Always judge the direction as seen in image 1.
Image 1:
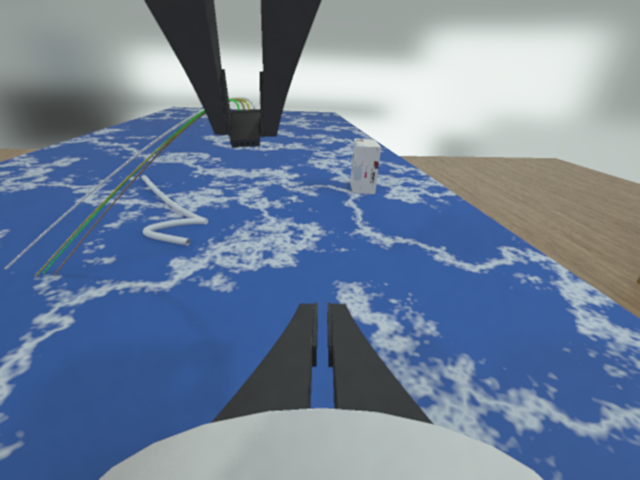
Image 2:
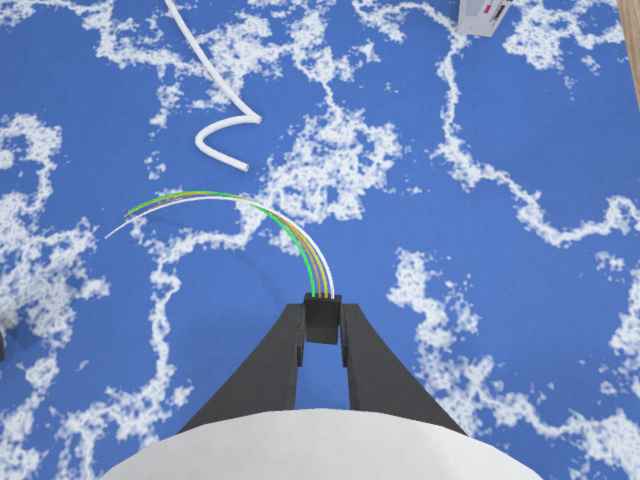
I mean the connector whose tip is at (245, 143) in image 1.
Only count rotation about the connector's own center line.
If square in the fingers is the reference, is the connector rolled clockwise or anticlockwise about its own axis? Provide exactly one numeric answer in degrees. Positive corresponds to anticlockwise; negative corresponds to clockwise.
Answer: 7

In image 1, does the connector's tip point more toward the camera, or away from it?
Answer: Toward
